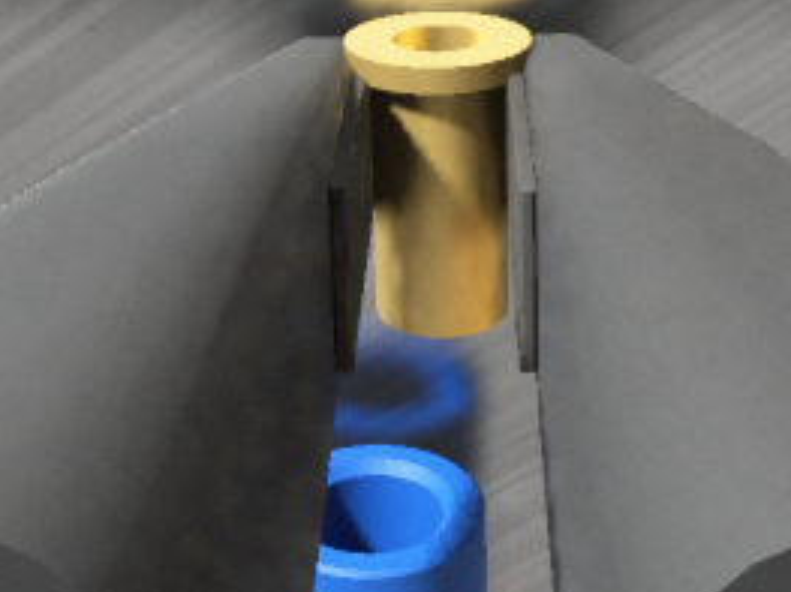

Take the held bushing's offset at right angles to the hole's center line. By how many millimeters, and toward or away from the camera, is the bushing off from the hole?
1.5 mm away from the camera.
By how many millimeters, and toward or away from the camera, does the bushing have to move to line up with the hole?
1.5 mm toward the camera.
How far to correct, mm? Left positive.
6.0 mm
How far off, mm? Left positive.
-6.0 mm
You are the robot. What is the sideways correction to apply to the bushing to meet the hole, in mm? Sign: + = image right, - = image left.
-6.0 mm
